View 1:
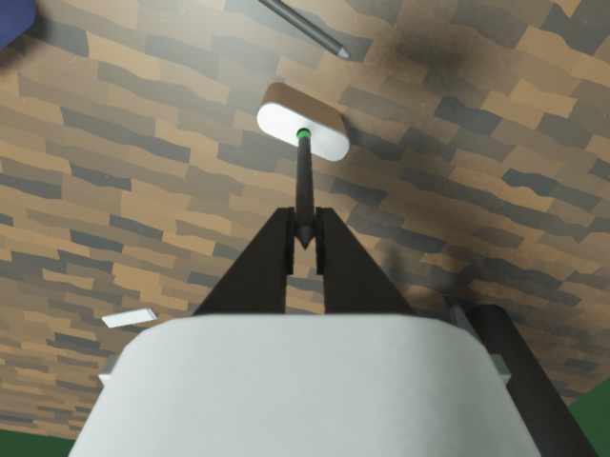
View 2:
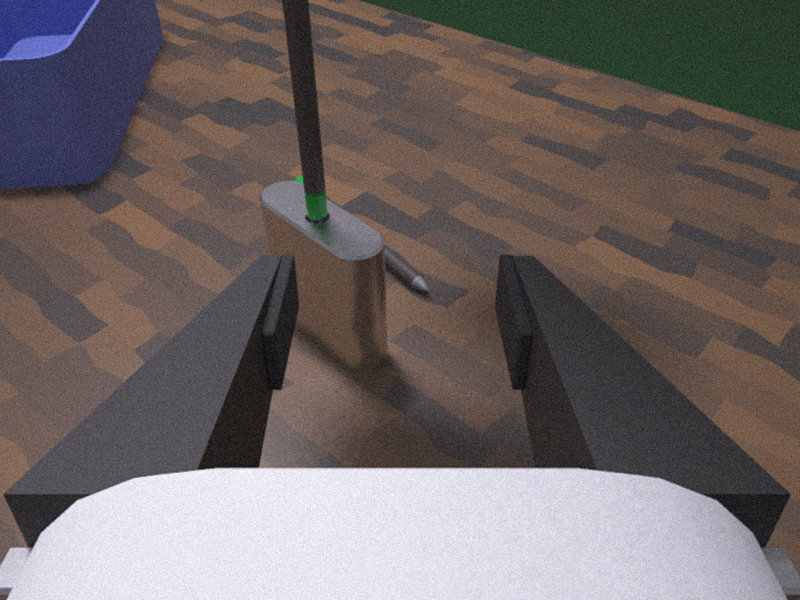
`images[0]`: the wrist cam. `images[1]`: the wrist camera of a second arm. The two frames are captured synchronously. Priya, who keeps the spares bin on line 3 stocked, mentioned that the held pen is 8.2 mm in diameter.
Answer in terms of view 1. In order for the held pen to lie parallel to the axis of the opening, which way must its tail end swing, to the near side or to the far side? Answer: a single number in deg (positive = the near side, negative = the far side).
0
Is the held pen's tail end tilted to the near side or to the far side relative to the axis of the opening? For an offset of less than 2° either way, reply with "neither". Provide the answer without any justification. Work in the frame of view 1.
neither
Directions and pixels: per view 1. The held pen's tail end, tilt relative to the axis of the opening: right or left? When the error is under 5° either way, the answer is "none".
none
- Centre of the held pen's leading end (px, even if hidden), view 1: [304, 136]
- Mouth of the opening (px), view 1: [303, 134]
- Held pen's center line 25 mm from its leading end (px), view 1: [304, 150]
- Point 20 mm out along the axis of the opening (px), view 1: [303, 145]
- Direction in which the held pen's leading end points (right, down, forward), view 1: [0.00, -0.55, 0.83]
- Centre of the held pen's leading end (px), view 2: [317, 215]
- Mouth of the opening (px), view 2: [317, 216]
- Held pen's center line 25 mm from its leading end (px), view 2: [311, 159]
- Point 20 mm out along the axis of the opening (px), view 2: [312, 172]
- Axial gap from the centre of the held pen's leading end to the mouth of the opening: 1.1 mm
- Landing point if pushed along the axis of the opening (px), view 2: [317, 217]
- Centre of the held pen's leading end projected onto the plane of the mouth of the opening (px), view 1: [304, 135]
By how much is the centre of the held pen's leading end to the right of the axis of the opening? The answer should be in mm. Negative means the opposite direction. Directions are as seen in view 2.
0.0
